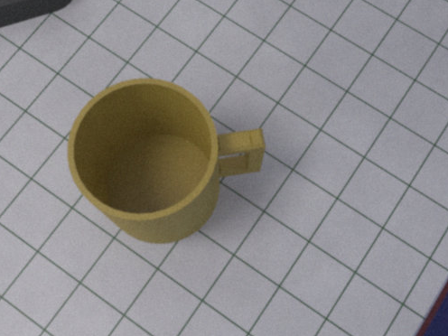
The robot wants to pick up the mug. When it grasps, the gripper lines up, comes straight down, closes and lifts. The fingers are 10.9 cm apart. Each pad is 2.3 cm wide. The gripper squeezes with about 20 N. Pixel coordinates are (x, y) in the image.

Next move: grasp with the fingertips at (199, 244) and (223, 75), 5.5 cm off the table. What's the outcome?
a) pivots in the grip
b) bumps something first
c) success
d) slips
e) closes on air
c
